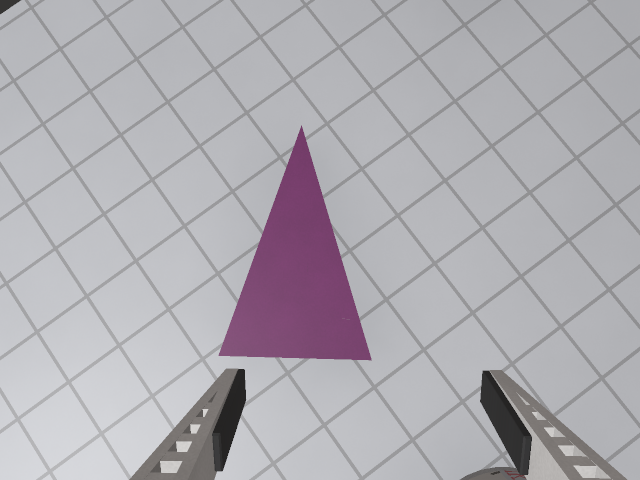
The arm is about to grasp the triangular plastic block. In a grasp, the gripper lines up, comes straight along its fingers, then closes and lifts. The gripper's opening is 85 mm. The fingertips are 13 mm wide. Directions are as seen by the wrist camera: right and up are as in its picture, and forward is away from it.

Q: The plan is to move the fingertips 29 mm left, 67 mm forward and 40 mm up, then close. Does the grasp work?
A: Yes

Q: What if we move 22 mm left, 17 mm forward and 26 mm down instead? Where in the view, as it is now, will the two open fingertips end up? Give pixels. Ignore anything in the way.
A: (197, 436) and (409, 438)

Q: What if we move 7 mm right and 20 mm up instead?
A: (265, 330) and (501, 331)

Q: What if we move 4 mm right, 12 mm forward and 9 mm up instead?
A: (261, 352) and (480, 353)

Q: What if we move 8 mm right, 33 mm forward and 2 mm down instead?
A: (277, 366) and (474, 367)

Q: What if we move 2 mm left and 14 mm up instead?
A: (240, 346) and (476, 347)

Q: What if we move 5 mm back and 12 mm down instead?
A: (243, 421) and (485, 423)

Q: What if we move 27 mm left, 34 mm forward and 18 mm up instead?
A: (197, 319) and (392, 320)
